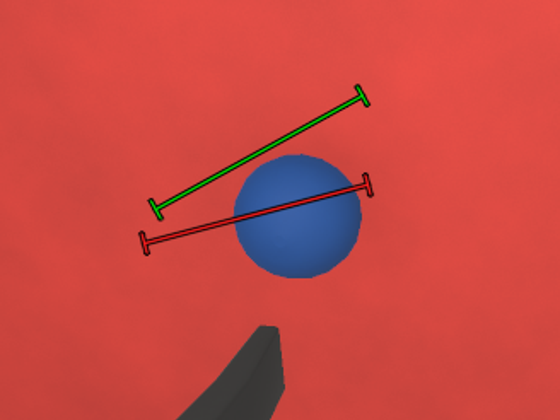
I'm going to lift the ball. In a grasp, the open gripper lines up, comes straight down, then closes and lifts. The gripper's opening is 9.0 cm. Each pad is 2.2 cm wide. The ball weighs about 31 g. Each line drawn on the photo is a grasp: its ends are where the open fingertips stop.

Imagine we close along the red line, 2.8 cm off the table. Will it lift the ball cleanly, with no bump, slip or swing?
Yes.
